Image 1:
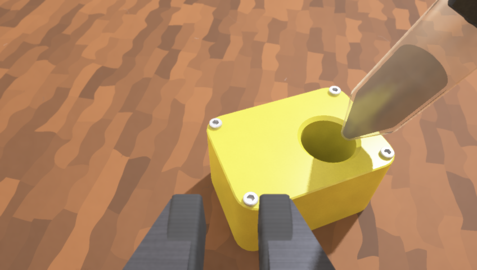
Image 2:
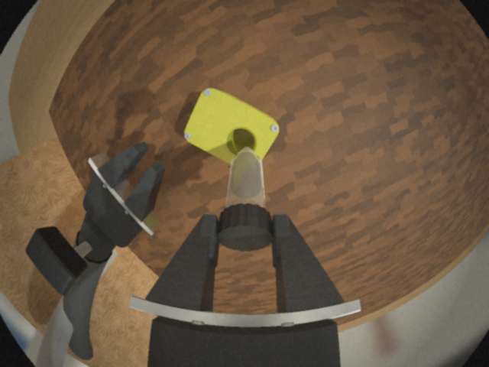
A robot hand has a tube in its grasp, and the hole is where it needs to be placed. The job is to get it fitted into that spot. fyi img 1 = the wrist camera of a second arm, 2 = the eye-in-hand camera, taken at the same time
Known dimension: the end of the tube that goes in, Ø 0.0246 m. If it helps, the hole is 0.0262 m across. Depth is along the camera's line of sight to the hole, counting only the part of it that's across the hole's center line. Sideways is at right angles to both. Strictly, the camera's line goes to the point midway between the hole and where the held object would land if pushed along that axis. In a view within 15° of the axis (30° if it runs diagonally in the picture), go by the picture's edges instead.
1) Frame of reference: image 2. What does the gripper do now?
Swing the tube's back end 4° left and 19° up in the image, pivoting on its tip. Move the tube 6 mm left and 6 mm up in the image. Then guide it straight in.
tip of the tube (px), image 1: [346, 134]
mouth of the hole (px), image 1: [329, 138]
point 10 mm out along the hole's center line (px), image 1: [333, 123]
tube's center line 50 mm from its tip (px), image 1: [425, 63]
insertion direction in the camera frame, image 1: [-0.01, 0.65, 0.76]
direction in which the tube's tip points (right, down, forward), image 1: [-0.30, 0.51, 0.81]
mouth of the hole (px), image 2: [240, 142]
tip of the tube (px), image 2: [246, 149]
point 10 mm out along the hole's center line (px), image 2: [238, 145]
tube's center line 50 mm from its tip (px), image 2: [245, 189]
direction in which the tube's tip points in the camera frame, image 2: [0.00, -0.70, 0.71]
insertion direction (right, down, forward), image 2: [0.09, -0.44, 0.90]
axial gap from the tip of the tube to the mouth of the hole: 1 mm
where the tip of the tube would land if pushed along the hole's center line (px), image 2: [247, 149]
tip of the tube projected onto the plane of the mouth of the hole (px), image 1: [346, 136]
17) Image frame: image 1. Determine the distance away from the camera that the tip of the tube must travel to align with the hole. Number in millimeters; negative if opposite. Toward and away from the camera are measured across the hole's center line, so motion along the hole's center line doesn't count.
-4
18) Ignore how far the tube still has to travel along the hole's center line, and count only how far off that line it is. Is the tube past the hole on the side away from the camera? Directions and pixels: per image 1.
Yes
